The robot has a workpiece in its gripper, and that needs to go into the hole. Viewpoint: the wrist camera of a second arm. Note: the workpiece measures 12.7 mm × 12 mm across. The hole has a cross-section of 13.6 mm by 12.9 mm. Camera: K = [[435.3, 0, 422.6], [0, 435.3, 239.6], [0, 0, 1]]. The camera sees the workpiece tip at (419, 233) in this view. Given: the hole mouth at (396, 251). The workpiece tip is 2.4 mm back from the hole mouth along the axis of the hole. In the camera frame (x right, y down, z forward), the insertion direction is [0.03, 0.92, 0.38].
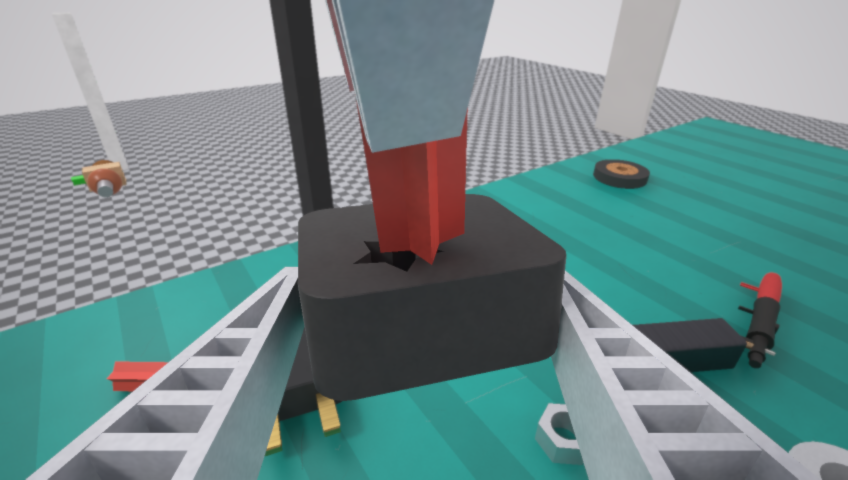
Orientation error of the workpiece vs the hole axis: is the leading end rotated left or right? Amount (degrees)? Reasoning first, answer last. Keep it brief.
Leading end at (419, 233)
10 mm back along its center line: (415, 178)
If it were straight, that would be at (416, 167)
The difference has a component of 2.4 px left
At about 7.32 px/mm, that's 2.4 / 7.32 = 0.3 mm
Its back end leans asin(0.3 / 10) = 2° that way, so its leading end points right
Answer: 2 degrees right

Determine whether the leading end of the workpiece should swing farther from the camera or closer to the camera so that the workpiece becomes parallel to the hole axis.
closer

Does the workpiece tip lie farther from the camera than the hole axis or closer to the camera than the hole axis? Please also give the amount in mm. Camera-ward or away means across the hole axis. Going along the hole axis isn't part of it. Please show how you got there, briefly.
Leading end at (419, 233), hole at (396, 251)
Gap along the axis ≈ 2.4 mm
Pushed straight in, it lands at (420, 248)
Its miss has a component of 1.7 px farther from the camera
Scale that way ≈ 2.67 px/mm
Offset = 1.7 / 2.67 = 0.6 mm
Answer: 0.6 mm farther

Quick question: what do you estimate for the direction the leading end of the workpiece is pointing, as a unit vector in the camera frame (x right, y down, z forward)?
[0.05, 0.72, 0.69]

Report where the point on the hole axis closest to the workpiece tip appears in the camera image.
(395, 236)

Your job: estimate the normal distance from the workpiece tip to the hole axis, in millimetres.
3.6
